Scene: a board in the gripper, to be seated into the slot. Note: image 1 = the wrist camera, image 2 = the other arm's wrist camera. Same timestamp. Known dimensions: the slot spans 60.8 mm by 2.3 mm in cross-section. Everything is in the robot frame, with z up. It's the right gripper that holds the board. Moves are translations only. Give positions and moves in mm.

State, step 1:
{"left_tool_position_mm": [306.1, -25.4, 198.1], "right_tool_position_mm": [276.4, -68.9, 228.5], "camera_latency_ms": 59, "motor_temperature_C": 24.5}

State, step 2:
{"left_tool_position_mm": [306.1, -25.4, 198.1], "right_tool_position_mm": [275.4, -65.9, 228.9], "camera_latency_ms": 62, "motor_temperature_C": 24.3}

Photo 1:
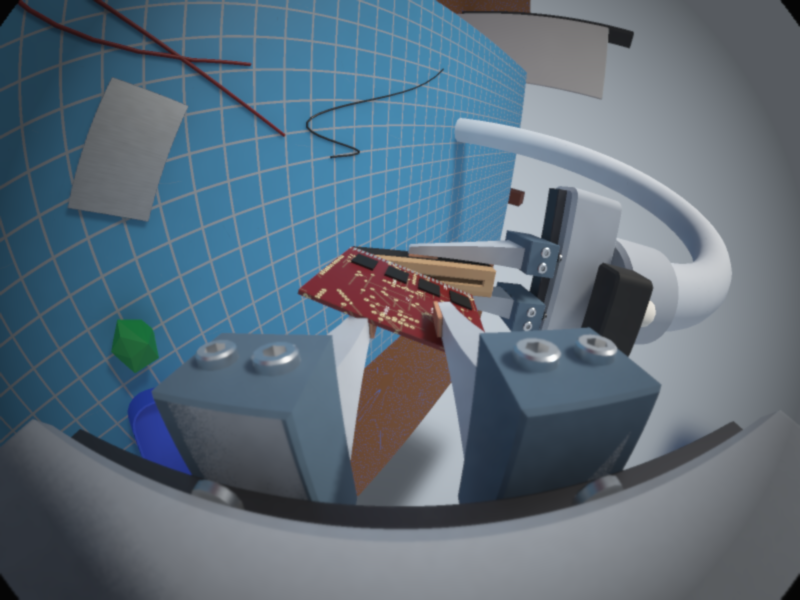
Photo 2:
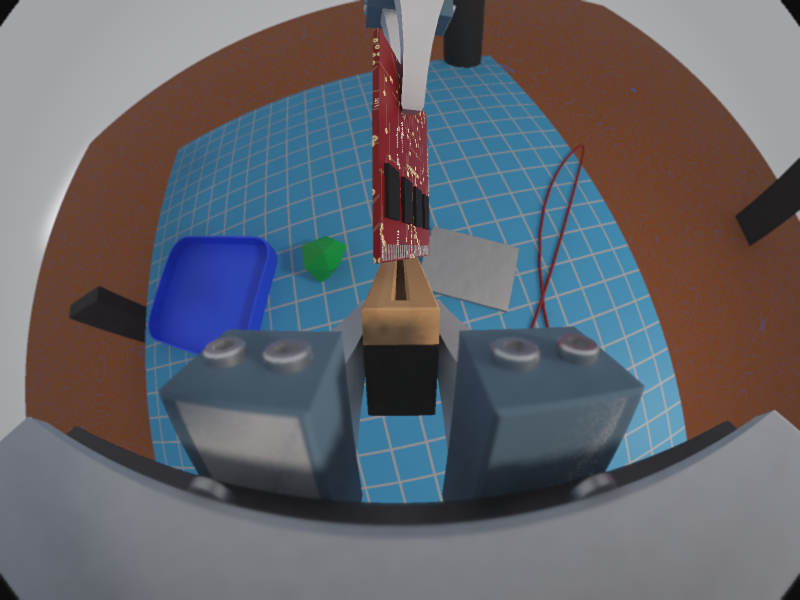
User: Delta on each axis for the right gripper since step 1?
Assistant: [-1.0, 3.0, 0.4]
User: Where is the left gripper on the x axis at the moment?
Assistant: 306.1 mm
